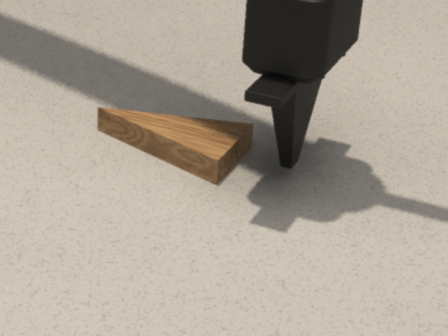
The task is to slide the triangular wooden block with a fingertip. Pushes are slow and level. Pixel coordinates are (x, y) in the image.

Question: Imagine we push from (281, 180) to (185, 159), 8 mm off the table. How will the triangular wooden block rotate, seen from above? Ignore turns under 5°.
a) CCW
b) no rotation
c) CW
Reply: c
